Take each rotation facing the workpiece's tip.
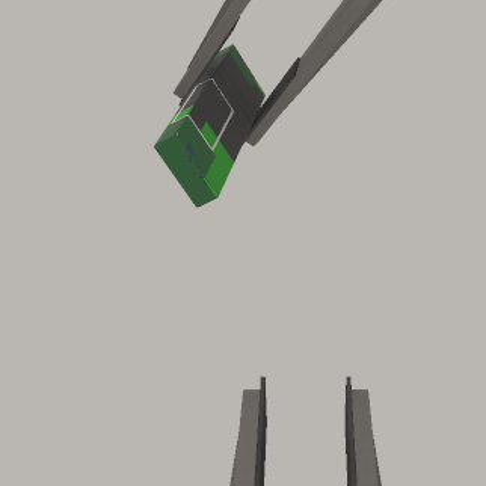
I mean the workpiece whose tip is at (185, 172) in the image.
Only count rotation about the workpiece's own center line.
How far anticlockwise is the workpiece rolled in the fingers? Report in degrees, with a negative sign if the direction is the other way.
-24
